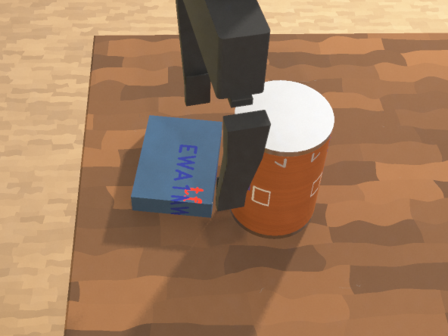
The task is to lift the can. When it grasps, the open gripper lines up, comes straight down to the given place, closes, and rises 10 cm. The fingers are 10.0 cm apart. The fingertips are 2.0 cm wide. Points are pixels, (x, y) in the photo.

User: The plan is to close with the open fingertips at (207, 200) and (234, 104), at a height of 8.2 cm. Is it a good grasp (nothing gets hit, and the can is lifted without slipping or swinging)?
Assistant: No
